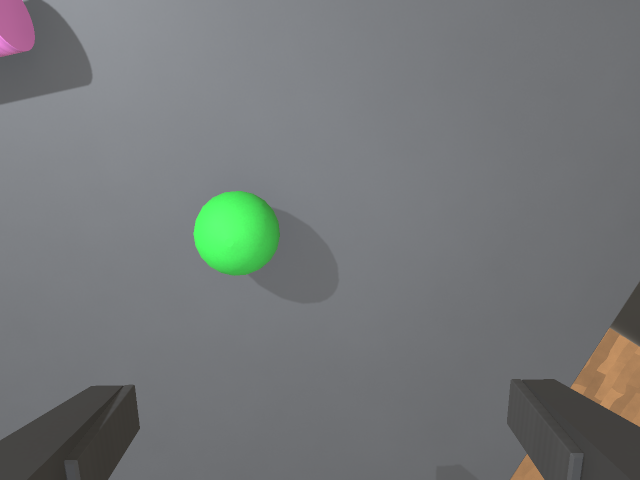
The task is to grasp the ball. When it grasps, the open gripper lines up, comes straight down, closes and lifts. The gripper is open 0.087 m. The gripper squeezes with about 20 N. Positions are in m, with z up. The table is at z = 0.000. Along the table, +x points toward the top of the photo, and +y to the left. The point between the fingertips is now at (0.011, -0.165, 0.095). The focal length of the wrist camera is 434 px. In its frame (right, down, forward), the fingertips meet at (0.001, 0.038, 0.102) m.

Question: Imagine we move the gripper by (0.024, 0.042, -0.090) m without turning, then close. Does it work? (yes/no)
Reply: yes

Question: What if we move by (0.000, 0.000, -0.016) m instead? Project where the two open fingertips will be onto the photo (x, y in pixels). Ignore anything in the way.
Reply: (161, 371) and (483, 367)

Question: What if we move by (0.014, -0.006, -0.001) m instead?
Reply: (159, 349) and (536, 343)

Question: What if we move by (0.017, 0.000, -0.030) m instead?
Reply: (174, 294) and (469, 290)

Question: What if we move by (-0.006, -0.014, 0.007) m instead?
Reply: (191, 449) and (581, 443)

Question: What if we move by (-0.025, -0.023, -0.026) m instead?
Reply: (256, 427) and (540, 423)

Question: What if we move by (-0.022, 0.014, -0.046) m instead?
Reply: (157, 383) and (406, 379)

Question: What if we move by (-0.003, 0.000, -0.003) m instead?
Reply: (145, 409) and (500, 404)
